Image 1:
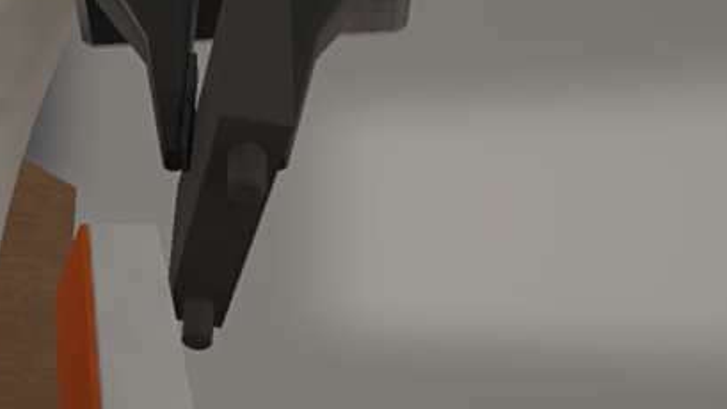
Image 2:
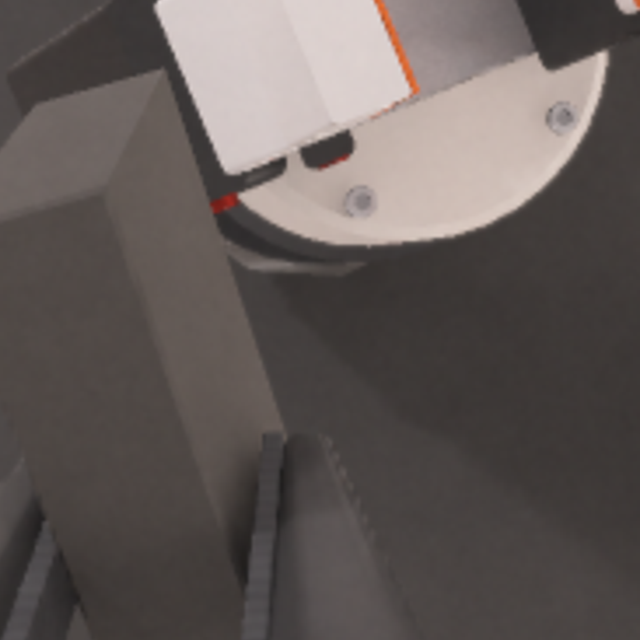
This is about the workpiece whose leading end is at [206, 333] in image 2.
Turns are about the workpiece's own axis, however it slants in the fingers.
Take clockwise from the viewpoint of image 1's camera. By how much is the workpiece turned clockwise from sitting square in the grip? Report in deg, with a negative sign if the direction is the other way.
+13
